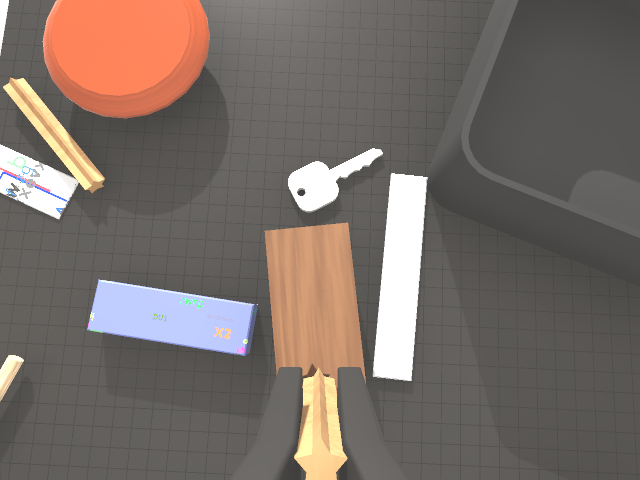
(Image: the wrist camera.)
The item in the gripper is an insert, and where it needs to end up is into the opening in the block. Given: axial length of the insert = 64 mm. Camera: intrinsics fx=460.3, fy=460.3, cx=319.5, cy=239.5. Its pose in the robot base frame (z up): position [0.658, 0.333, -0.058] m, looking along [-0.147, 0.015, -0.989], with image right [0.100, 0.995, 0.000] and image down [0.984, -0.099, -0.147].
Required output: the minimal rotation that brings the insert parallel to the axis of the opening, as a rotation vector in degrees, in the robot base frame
[0, -4, 0]

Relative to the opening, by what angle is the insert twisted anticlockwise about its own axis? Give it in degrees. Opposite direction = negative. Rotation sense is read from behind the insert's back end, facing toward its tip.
-6

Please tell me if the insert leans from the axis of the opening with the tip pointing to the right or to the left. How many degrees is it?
Left, 1 deg

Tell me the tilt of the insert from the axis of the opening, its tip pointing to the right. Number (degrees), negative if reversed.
-1

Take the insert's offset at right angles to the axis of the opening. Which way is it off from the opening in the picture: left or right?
Right

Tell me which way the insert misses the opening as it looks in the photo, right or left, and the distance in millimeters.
Right, 1.9 millimeters

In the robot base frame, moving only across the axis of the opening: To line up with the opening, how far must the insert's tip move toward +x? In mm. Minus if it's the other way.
2.7

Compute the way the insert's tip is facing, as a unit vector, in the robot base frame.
[-0.07, 0.00, -1.00]

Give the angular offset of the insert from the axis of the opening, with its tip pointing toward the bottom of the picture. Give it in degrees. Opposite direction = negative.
-4

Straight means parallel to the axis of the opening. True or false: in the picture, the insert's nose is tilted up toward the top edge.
True

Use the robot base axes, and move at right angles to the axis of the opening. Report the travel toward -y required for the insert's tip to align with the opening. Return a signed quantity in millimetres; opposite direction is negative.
2.1

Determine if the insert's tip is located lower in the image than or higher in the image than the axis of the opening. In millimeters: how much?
Higher, 2.9 mm
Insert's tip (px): (318, 383)
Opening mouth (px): (313, 382)
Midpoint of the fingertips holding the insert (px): (319, 407)
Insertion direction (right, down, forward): [0.00, 0.15, 0.99]
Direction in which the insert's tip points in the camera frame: [-0.01, 0.07, 1.00]
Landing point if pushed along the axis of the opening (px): (319, 374)
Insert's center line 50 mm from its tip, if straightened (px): (318, 421)
